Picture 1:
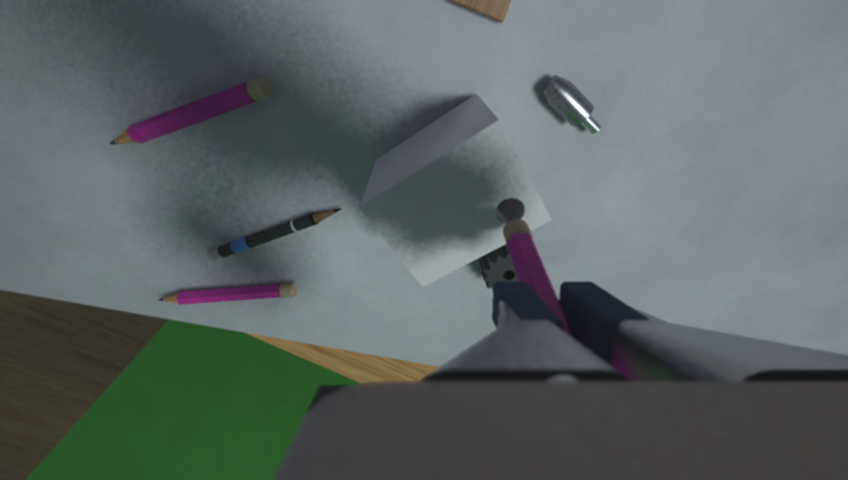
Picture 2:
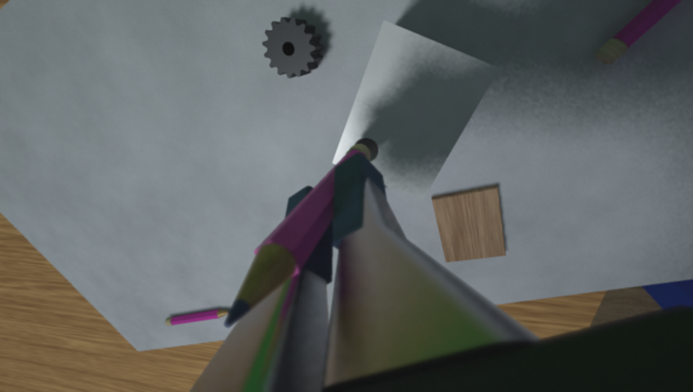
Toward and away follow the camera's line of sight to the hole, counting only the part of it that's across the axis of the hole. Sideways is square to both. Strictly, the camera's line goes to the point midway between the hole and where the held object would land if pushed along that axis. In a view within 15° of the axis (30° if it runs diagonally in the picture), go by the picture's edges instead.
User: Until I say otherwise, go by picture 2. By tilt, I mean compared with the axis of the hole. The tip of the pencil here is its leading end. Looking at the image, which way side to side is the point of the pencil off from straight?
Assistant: Right
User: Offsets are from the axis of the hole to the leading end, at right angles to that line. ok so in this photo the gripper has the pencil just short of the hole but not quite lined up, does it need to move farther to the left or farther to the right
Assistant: farther to the right
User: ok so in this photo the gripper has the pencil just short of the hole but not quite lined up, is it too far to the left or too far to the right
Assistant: too far to the left
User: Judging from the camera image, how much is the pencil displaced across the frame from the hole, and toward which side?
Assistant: 2 mm toward the left
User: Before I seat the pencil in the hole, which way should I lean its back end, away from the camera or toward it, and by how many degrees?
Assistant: Away from the camera, by 2.8 degrees.
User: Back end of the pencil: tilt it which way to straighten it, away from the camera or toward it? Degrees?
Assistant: Away from the camera, 2.8°
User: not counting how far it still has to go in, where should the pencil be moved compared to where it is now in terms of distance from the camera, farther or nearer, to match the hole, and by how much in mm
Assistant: farther, 1 mm
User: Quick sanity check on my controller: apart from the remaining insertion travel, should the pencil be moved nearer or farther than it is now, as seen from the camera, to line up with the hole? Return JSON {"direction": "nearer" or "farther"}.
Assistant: {"direction": "farther"}
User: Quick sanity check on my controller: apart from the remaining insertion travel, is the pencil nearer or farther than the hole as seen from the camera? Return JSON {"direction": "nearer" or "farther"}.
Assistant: {"direction": "nearer"}
